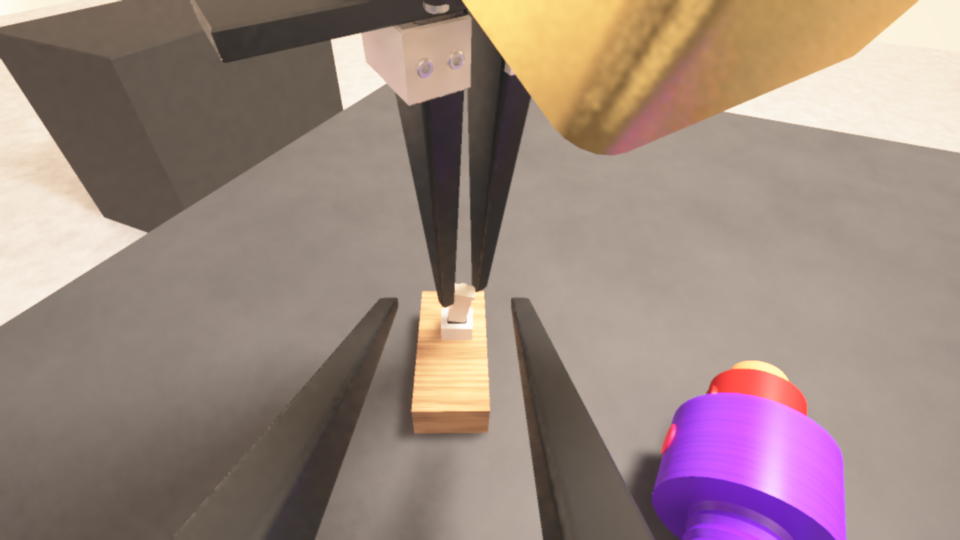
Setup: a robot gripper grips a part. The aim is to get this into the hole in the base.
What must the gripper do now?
Tilt the part's rear end 11.0° left, pivoting on its tip. Then push it straight in.

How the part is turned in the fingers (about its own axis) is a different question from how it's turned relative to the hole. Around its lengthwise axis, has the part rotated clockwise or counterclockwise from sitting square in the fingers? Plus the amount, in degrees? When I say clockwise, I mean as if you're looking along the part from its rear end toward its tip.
32.1° clockwise

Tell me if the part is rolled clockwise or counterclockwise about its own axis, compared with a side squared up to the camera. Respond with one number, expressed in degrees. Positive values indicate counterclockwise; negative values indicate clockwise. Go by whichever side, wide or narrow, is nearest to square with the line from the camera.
11.4

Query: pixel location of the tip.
[456, 316]

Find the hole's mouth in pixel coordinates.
[456, 318]

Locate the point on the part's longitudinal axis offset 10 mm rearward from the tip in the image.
[460, 302]

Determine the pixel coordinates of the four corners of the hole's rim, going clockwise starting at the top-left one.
[447, 312], [466, 312], [466, 324], [447, 324]

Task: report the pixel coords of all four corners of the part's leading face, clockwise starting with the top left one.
[447, 310], [465, 312], [465, 323], [447, 321]

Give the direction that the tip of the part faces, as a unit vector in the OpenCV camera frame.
[-0.22, 0.73, 0.65]

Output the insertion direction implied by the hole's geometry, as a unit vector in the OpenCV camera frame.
[-0.03, 0.74, 0.67]

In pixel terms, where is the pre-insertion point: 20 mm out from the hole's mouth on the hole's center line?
[456, 287]

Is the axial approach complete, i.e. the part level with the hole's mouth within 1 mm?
yes

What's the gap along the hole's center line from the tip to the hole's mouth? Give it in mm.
1 mm

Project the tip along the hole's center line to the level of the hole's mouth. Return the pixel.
[456, 318]
